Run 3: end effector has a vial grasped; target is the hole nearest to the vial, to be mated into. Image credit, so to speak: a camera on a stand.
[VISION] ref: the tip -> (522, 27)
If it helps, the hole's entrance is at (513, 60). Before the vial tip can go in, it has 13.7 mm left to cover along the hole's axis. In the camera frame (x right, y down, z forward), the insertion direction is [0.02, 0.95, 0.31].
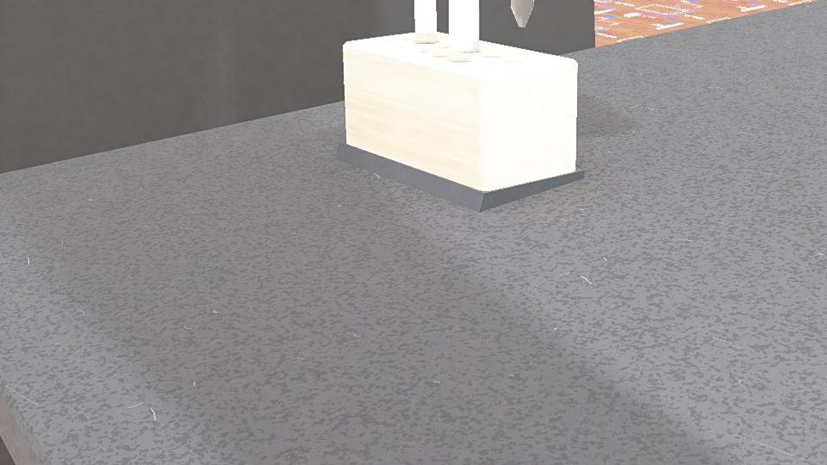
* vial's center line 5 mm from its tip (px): (522, 14)
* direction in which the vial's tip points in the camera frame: [0.01, 0.98, 0.21]
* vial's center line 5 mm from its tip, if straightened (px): (522, 15)
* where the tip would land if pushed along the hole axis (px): (521, 59)
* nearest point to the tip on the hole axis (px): (513, 27)

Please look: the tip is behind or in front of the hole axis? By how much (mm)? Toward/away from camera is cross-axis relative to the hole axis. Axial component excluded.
Can't tell exactly from this view: probably between 6 mm in front and 4 mm behind. I'd look again from closer, or from another side.

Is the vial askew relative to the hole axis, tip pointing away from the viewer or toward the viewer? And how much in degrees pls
6 degrees toward

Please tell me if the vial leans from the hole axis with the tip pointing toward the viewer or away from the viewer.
toward
